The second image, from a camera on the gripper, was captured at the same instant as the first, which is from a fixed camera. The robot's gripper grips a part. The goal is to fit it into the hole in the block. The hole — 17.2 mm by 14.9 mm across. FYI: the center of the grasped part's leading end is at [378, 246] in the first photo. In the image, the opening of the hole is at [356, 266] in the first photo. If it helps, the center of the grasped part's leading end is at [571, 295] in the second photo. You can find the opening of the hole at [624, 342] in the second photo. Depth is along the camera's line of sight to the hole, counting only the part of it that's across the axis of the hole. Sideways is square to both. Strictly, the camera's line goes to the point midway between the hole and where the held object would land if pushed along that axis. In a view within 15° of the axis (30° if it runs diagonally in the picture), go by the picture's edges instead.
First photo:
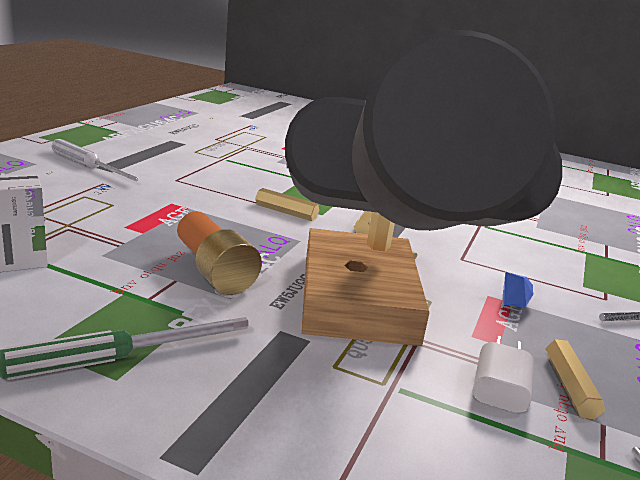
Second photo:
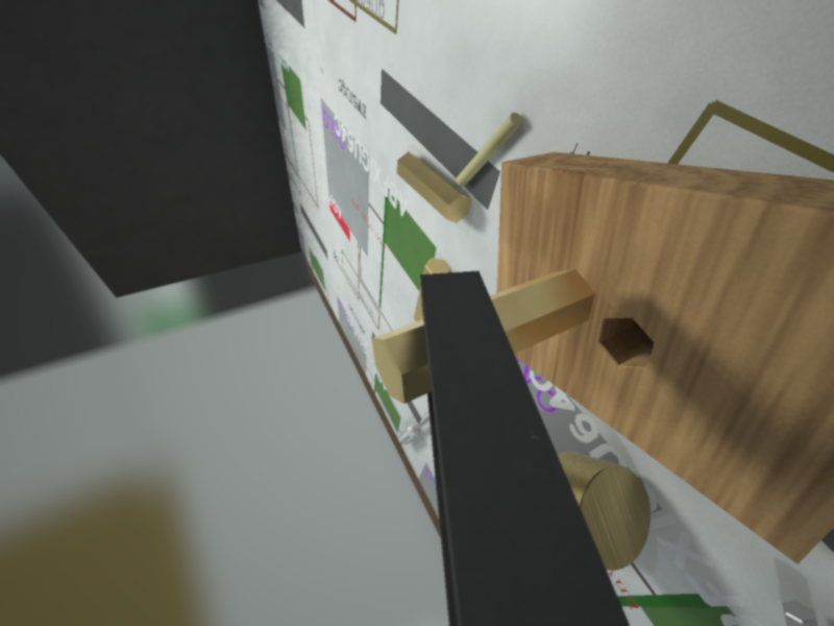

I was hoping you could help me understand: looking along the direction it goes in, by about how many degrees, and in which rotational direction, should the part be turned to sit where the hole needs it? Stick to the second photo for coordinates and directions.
2° counterclockwise
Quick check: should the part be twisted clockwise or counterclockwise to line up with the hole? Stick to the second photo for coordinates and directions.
counterclockwise
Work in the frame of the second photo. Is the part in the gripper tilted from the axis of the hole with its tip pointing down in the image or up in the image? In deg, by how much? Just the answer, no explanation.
0 degrees
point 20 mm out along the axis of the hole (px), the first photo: [360, 240]
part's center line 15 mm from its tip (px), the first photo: [381, 227]
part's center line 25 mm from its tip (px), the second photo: [502, 323]
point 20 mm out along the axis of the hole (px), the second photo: [576, 368]
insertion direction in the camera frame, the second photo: [0.87, -0.31, 0.38]
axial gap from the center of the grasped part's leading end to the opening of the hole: 11.4 mm
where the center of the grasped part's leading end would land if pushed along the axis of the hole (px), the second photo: [598, 283]
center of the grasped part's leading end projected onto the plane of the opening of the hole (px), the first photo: [375, 260]
